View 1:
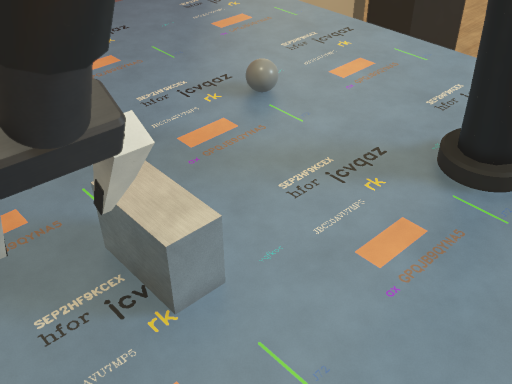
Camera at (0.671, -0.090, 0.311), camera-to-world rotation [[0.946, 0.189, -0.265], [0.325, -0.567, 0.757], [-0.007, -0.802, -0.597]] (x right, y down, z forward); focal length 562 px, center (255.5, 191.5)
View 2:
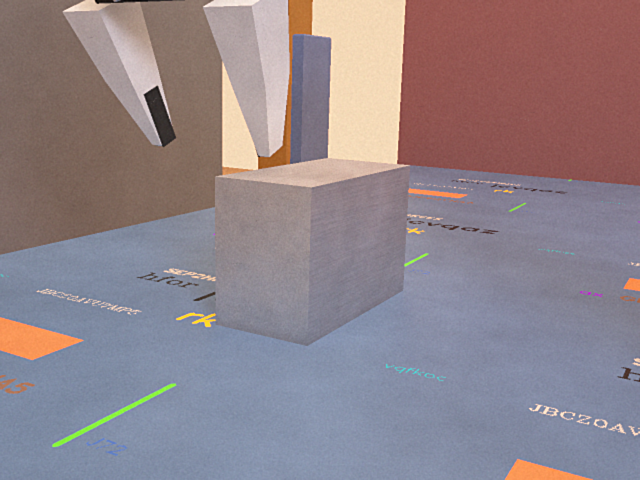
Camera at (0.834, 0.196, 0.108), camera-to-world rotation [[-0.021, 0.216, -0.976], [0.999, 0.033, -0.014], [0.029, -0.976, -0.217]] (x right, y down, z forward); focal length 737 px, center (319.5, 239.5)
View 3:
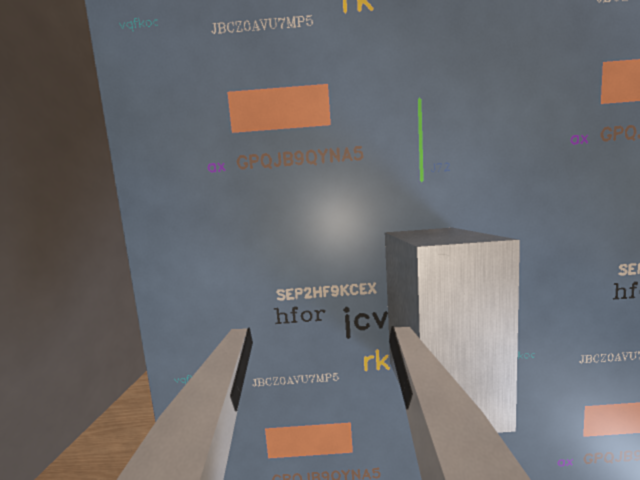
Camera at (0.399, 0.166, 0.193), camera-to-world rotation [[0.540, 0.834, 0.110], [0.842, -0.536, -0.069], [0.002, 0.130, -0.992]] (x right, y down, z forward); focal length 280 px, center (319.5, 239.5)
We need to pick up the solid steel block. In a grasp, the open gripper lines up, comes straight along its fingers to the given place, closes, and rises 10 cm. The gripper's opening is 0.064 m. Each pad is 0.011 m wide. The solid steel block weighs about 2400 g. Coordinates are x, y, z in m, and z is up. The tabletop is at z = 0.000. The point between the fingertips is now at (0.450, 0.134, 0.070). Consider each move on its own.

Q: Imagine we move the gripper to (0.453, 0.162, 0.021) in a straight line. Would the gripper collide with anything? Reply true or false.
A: true

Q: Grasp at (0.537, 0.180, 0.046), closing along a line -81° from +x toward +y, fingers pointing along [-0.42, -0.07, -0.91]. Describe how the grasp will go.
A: It slips out as the fingers close.

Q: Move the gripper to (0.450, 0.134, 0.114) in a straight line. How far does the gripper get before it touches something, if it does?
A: All the way

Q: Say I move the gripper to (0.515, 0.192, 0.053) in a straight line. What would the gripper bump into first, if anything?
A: The solid steel block
